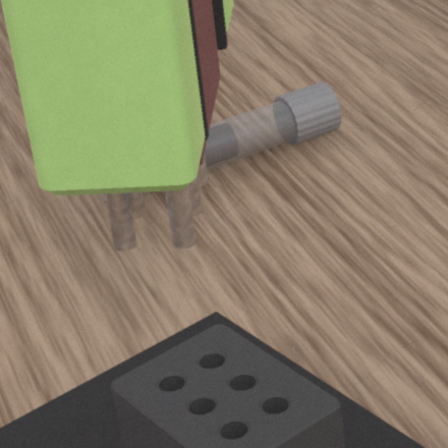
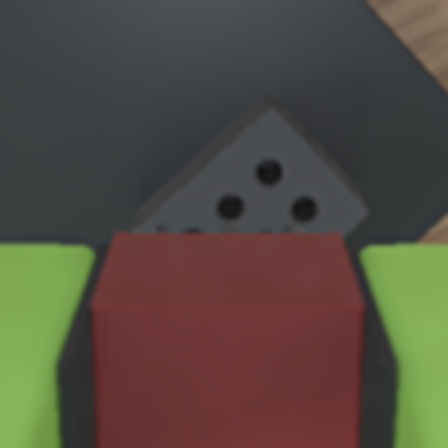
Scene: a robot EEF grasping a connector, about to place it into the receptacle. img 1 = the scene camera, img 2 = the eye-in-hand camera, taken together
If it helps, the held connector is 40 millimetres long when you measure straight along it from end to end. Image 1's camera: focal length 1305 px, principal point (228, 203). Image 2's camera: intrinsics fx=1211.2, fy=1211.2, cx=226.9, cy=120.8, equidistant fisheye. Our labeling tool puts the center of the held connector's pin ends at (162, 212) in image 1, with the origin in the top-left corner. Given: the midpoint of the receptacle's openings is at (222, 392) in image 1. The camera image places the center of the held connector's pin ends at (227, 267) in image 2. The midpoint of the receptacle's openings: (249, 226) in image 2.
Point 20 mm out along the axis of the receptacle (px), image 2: (254, 263)
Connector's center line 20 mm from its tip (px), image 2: (227, 321)
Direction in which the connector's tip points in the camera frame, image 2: [0.00, -0.18, 0.98]
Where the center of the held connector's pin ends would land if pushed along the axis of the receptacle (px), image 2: (223, 202)
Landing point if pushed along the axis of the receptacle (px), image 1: (195, 409)
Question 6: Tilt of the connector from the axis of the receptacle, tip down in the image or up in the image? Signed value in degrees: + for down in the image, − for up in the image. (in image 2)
-1
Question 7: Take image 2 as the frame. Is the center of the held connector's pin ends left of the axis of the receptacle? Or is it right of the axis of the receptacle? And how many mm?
3.9 mm left
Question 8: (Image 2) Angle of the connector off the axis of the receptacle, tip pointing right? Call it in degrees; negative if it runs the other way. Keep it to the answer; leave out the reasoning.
1
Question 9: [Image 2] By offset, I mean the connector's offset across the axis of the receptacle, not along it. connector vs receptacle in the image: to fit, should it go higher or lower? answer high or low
low
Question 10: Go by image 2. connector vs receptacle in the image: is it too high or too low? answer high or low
high
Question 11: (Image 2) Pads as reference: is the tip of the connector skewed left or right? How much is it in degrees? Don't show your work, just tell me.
0 degrees
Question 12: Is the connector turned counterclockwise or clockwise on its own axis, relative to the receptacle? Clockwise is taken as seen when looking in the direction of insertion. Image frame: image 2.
Clockwise
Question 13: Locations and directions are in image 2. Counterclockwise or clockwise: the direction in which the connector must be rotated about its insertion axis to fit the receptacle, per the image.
counterclockwise
